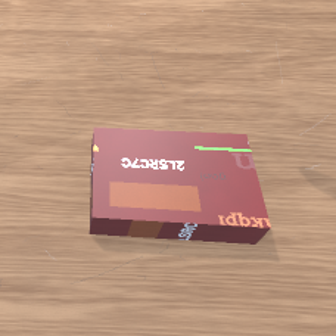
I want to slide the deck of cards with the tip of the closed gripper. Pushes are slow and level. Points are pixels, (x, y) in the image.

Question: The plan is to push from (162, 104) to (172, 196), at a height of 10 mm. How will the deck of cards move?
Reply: It slides along with almost no turn.
